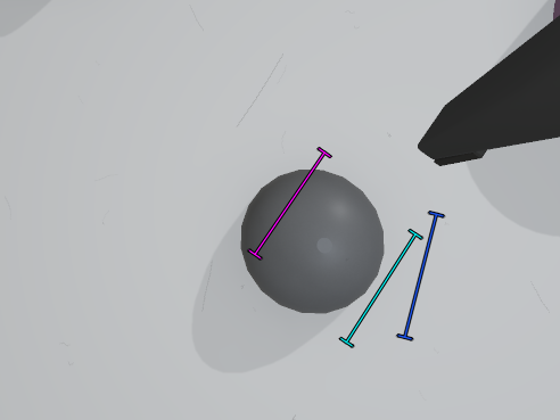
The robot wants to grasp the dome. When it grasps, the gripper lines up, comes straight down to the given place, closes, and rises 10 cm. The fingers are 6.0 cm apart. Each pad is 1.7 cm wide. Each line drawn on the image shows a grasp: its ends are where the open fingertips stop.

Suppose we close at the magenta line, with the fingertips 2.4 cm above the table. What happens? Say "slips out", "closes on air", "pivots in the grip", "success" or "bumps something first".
bumps something first
